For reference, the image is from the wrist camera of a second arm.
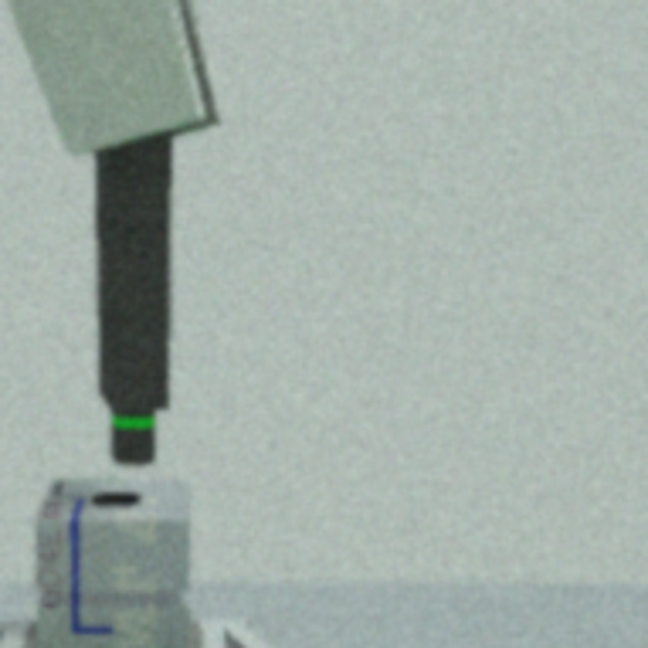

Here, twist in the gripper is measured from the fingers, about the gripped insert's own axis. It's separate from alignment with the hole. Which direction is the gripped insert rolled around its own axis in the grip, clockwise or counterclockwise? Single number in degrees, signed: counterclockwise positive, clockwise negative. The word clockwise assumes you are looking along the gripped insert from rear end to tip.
16
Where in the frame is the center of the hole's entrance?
[116, 499]
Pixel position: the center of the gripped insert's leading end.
[133, 460]
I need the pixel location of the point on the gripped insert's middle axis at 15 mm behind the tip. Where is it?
[132, 295]
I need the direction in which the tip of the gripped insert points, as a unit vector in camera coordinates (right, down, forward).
[0.00, 0.99, 0.10]
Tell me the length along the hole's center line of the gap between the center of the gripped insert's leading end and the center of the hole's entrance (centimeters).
0.37
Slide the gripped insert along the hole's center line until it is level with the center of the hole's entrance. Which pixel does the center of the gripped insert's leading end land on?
[133, 500]
